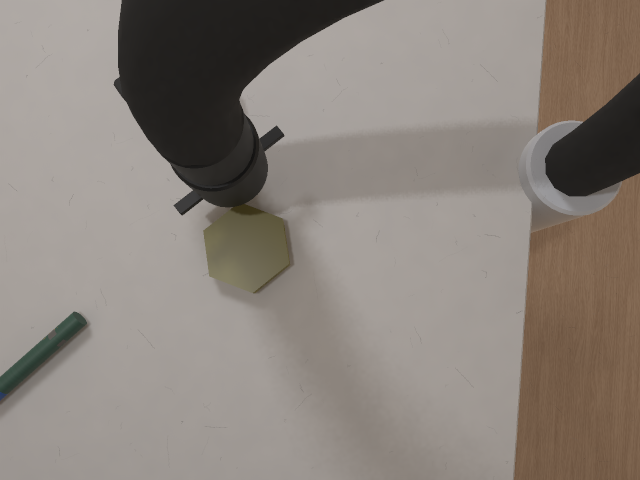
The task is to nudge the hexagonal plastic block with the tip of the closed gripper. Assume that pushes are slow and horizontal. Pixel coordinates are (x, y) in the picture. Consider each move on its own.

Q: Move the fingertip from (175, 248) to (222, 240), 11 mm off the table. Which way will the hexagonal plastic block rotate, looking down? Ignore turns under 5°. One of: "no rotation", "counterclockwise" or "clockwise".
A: clockwise

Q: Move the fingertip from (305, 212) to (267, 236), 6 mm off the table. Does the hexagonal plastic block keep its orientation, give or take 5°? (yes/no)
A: yes

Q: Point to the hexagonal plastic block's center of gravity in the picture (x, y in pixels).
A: (247, 248)

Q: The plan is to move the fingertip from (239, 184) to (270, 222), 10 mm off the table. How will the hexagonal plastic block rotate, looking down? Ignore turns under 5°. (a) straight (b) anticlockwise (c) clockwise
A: c

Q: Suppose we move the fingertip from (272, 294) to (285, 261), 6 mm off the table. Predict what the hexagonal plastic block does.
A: It slides, and turns counterclockwise by about 15° (seen from above).

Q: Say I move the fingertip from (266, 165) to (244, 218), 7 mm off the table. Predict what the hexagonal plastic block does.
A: It slides, and turns counterclockwise by about 10° (seen from above).
